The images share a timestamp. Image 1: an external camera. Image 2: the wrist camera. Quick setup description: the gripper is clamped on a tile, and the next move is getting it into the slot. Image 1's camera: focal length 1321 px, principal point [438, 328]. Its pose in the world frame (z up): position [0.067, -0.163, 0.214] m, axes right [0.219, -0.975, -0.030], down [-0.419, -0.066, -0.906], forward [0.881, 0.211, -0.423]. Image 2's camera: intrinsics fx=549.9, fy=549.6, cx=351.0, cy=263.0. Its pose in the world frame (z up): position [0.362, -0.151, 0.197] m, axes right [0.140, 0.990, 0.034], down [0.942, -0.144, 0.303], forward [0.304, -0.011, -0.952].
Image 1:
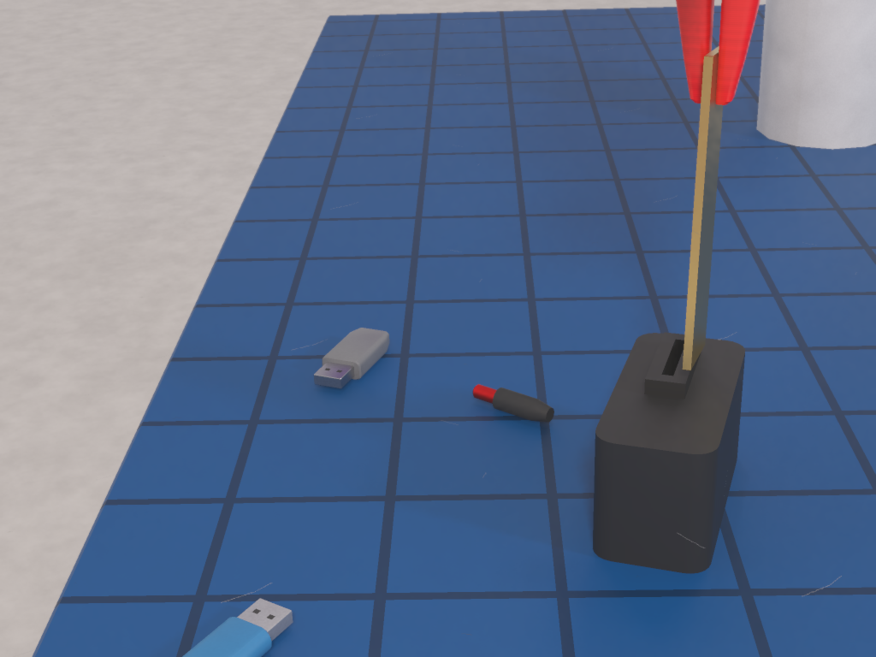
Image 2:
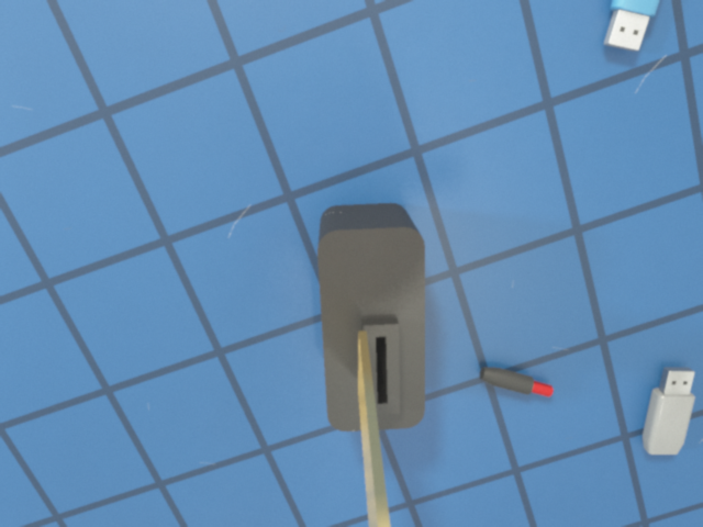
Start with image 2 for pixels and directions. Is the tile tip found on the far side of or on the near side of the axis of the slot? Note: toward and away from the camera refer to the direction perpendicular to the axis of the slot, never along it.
Near side
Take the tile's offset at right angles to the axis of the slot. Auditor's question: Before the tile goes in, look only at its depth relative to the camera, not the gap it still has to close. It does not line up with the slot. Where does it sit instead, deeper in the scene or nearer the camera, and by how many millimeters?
Nearer the camera, 6.2 mm
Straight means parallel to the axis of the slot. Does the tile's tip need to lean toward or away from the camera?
It needs to lean away from the camera.
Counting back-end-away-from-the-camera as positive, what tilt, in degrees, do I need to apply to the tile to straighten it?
-6 degrees
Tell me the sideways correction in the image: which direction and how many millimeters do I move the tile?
Right, 6.4 mm
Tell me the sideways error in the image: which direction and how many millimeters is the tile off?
Left, 6.4 mm
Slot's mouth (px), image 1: [674, 357]
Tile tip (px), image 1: [694, 357]
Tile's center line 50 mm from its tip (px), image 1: [705, 204]
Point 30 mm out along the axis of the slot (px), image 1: [678, 272]
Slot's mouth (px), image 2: [381, 370]
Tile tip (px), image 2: [362, 362]
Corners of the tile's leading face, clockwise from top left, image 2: [358, 330], [366, 330], [365, 392], [358, 392]
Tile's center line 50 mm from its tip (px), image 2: [372, 470]
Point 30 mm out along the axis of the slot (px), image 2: [390, 418]
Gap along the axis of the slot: 3.5 mm
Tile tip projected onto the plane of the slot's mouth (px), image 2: [361, 358]
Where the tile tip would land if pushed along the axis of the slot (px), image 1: [693, 366]
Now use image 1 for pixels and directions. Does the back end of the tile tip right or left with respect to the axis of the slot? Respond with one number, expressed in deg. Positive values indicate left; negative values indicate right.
-1
